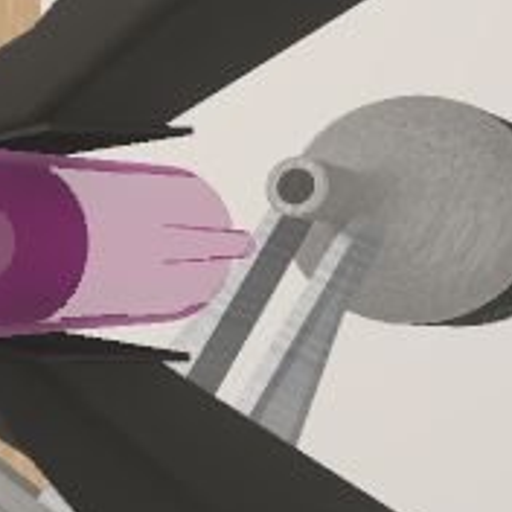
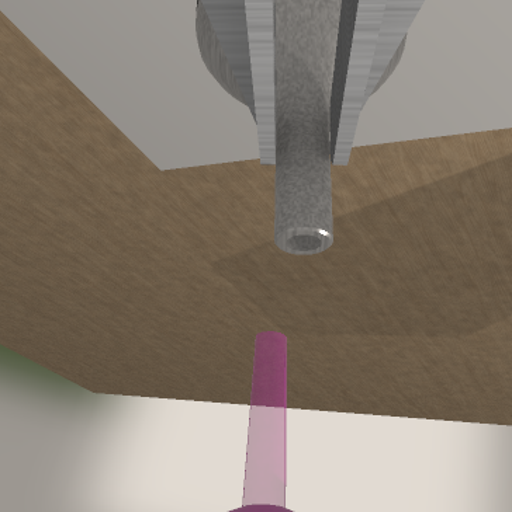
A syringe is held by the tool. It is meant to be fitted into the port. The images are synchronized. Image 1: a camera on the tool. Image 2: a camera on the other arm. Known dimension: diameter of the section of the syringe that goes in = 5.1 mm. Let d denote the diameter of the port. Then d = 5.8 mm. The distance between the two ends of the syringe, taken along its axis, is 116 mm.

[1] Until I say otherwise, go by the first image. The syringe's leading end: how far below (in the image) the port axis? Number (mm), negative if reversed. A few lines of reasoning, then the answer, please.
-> Tip at [241, 244], port at [295, 186]
Gap along the axis ≈ 18.8 mm
Pushed straight in, it lands at [296, 251]
Its miss has a component of 64.1 px down in the image
Scale that way ≈ 6.48 px/mm
Offset = 64.1 / 6.48 = 9.9 mm
=> 9.9

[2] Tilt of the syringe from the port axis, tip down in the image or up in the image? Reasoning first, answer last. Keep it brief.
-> Tip at [241, 244]
50 mm back along its center line: [43, 243]
If it were straight, that would be at [44, 218]
The difference has a component of 24.4 px down in the image
At about 8.65 px/mm, that's 24.4 / 8.65 = 2.8 mm
Its tail end leans asin(2.8 / 50) = 3° that way, so its tip points up in the image
=> Up

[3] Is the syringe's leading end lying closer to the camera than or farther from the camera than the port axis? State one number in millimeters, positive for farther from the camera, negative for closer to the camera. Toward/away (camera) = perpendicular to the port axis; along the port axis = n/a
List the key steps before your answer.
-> The first image: tip at [241, 244], port at [295, 186]
The second image: tip at [271, 337], port at [303, 243]
Let g be the gap along the axis, d the offset away from the first image's camera, and s the offset downward in the first image
s ≈ 9.9 mm
In the first image it looks 4.6 mm out along the axis: 0.4 g + 0.92 d - 0.06 s = 4.6
In the second image it looks 12.7 mm out along the axis: 0.89 g - 0.1 d - 0.44 s = 12.7
Solving: g = 18.9 mm, d = -2.6 mm
=> -2.6
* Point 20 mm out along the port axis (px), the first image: [236, 173]
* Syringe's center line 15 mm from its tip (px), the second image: [266, 453]
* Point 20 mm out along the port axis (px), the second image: [305, 366]
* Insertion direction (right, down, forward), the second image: [0.00, -0.84, 0.54]
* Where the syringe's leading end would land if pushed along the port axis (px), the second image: [273, 216]
